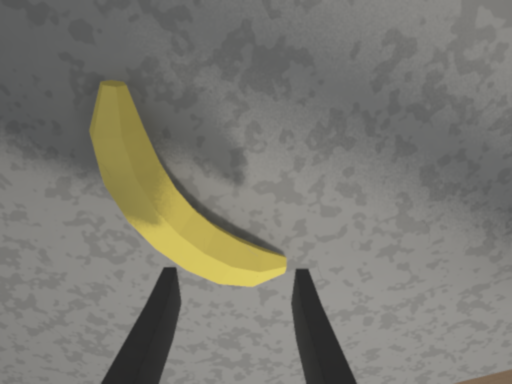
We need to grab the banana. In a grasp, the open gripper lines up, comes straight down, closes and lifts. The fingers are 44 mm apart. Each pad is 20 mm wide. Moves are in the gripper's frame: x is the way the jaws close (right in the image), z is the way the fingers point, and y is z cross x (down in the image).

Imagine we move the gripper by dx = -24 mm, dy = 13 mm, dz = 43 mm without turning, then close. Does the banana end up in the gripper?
No.

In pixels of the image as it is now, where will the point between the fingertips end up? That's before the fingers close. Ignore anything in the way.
(193, 237)

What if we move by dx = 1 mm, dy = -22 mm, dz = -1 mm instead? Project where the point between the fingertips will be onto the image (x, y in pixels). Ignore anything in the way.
(238, 244)

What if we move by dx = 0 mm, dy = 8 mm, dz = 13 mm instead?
(237, 275)

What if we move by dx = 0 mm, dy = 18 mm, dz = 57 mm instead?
(240, 229)

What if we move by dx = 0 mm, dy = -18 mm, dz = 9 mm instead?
(237, 235)

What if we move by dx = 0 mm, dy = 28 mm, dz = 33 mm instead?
(239, 274)

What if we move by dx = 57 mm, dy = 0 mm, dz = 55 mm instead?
(346, 208)

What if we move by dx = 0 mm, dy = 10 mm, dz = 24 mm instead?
(238, 260)
